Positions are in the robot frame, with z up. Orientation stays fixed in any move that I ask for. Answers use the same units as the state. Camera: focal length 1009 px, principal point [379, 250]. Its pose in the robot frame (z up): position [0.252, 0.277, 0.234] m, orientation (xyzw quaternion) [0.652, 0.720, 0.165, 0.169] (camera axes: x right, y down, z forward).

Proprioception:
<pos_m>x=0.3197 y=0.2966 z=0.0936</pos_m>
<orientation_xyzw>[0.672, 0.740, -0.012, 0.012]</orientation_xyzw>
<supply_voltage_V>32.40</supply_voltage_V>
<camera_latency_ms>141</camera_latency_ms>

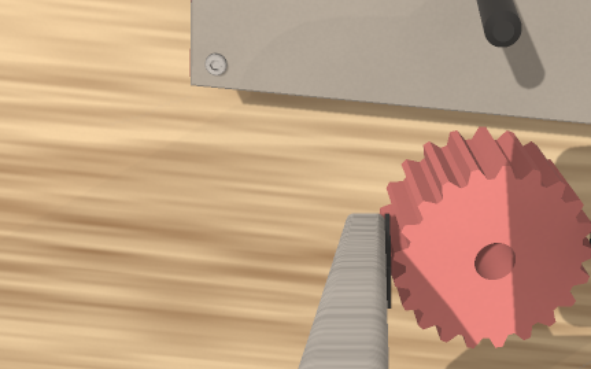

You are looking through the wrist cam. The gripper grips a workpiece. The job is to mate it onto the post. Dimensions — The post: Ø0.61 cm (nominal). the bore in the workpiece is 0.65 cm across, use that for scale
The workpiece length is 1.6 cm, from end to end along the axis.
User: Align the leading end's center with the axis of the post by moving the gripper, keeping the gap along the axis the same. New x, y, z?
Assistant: x=0.2901 y=0.2979 z=0.0936
